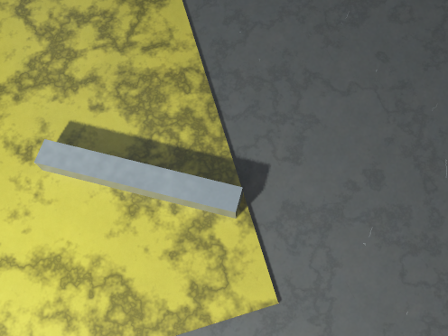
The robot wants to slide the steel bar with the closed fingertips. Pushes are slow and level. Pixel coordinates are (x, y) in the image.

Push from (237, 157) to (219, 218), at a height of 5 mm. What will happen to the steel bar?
It slides, and turns clockwise by about 20° (seen from above).

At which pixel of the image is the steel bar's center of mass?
(139, 178)

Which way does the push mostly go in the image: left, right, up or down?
down
